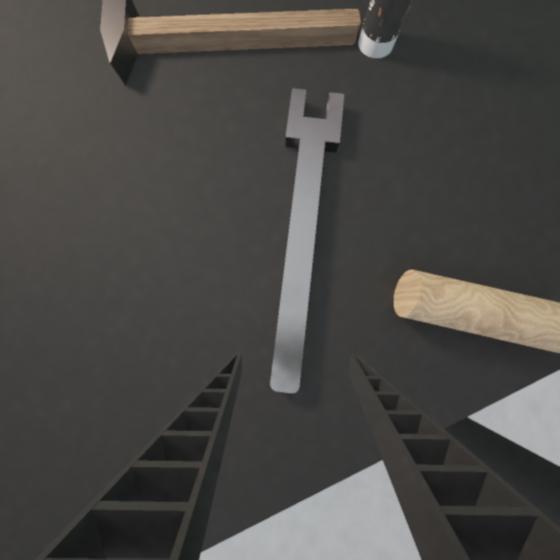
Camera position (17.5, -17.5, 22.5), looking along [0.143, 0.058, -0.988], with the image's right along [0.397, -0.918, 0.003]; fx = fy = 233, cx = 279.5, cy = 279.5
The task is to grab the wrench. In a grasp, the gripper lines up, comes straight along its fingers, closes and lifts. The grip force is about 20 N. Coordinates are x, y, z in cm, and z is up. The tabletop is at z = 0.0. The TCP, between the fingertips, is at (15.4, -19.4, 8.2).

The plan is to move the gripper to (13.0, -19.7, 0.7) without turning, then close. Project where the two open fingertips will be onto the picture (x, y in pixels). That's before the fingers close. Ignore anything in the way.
(247, 372) and (317, 373)

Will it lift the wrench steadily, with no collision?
No
